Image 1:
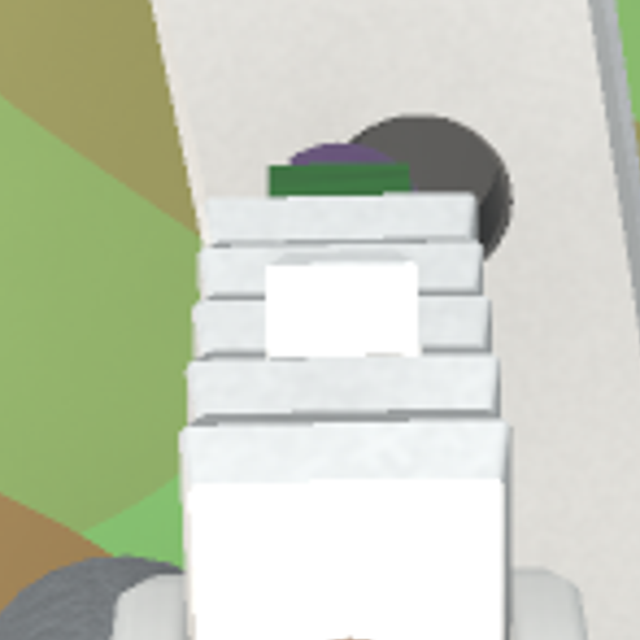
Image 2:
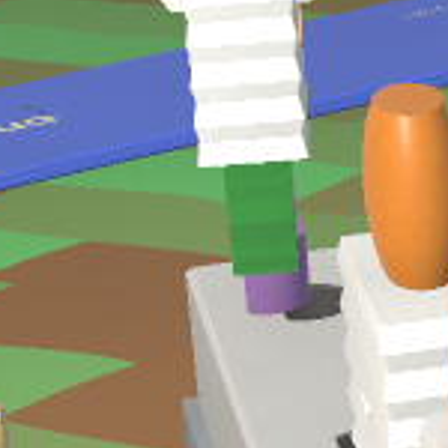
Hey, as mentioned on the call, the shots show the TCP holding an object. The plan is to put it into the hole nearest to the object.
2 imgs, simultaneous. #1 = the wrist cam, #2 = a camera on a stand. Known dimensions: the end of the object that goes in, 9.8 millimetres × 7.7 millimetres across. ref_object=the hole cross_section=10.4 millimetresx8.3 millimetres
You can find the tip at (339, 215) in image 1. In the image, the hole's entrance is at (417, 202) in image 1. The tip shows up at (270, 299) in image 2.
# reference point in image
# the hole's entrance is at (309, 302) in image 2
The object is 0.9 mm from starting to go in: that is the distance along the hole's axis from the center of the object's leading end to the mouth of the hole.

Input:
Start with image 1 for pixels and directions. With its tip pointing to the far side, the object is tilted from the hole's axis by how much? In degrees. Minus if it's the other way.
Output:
0
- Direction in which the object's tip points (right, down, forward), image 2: [0.10, 0.92, 0.38]
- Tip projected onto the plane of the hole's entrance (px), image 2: (271, 306)
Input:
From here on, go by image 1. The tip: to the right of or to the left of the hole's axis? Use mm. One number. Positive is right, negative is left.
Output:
-4.6
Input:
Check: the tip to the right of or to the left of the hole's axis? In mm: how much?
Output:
Left, 4.6 mm
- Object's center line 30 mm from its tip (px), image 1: (346, 518)
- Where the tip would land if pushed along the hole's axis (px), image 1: (339, 208)
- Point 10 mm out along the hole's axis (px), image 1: (425, 285)
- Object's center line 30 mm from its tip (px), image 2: (248, 67)
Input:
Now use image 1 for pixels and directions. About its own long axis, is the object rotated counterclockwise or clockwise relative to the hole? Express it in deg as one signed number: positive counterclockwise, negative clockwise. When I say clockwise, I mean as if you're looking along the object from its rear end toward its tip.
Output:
-9
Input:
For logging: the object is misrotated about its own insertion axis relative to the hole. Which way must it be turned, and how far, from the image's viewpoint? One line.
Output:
counterclockwise 9 degrees
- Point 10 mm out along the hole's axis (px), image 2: (302, 226)
